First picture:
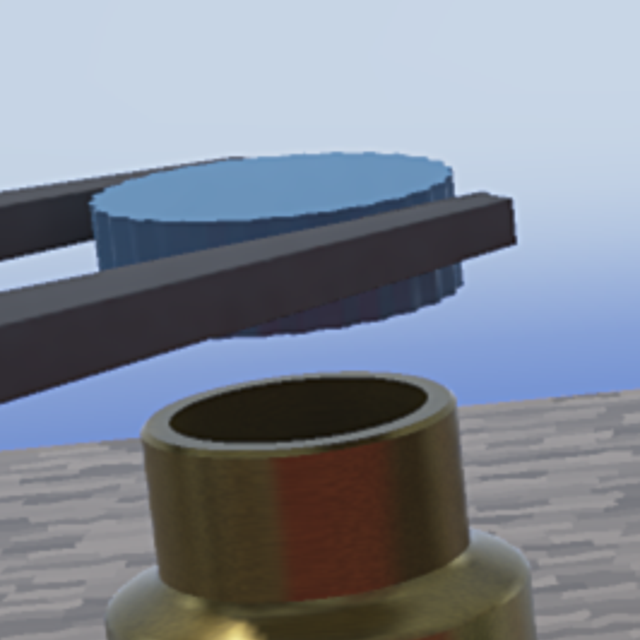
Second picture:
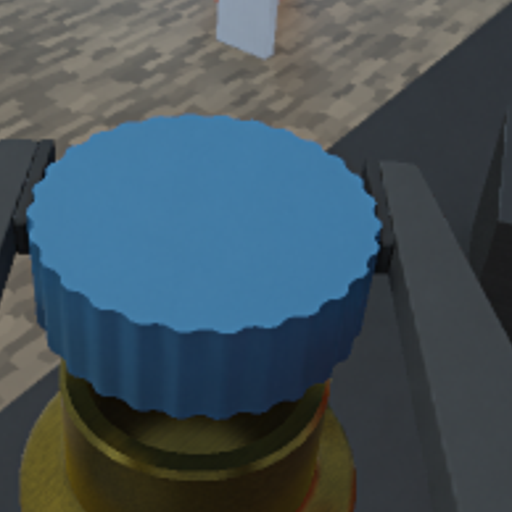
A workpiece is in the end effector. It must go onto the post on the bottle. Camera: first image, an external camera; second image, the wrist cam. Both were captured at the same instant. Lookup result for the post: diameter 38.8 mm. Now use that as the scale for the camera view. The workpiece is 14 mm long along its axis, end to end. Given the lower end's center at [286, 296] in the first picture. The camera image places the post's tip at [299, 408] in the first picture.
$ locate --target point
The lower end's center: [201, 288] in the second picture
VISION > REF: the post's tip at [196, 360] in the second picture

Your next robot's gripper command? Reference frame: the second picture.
It's lined up and straight, so slide it straight on.
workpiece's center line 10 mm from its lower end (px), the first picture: [277, 216]
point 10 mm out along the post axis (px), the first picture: [290, 330]
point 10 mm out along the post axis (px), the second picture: [199, 310]
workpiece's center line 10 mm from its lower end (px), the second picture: [204, 230]
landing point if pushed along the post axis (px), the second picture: [197, 361]
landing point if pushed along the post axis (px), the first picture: [299, 409]
